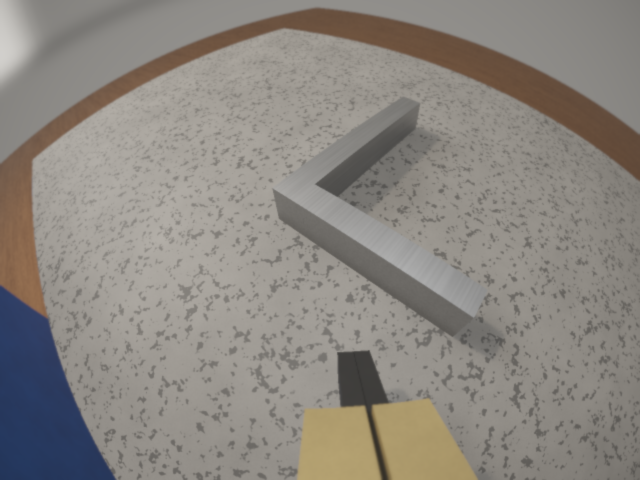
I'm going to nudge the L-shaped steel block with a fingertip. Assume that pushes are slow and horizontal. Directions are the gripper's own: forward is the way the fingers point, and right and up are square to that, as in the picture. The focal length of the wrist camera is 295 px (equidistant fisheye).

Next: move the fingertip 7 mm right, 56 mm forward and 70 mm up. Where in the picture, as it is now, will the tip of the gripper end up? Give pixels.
(353, 209)

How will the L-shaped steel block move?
It slides along with almost no turn.

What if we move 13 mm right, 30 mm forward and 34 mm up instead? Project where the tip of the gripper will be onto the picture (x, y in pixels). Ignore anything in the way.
(372, 276)
